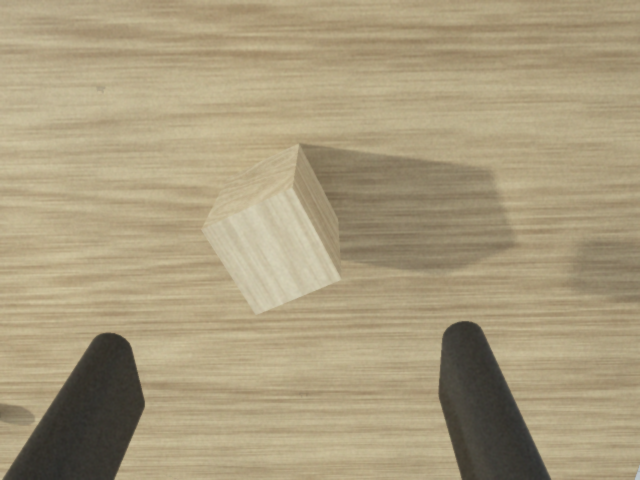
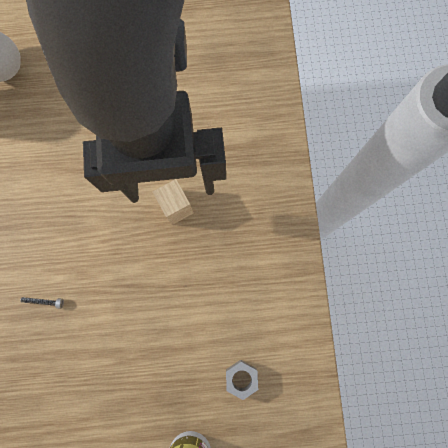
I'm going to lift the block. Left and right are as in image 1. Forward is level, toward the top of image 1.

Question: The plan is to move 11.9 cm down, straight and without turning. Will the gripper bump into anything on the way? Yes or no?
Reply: Yes

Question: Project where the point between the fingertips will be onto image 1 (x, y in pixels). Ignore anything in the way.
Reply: (305, 177)

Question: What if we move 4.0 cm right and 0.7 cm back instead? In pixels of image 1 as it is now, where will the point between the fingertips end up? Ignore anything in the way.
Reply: (478, 394)

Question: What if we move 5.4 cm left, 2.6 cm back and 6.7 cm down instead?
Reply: (145, 300)
